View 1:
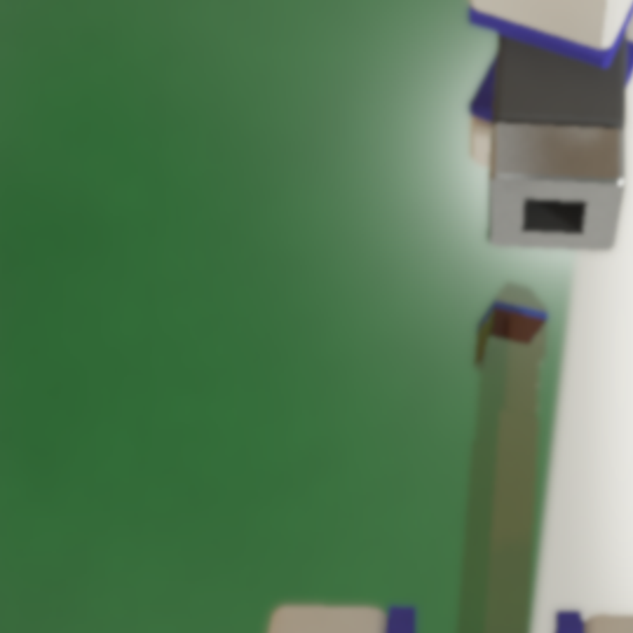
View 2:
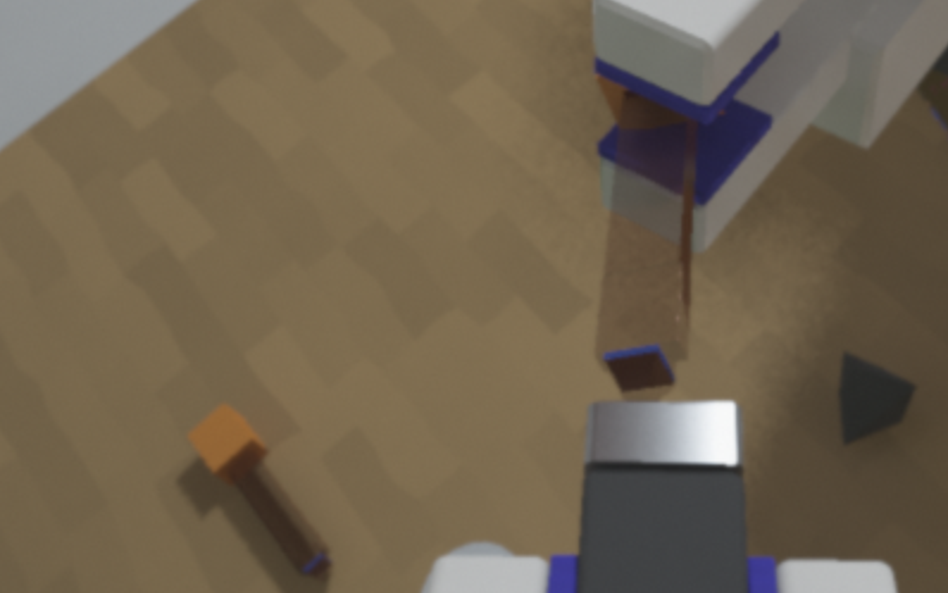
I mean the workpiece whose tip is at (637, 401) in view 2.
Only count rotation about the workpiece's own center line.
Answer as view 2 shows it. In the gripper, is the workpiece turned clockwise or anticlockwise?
anticlockwise
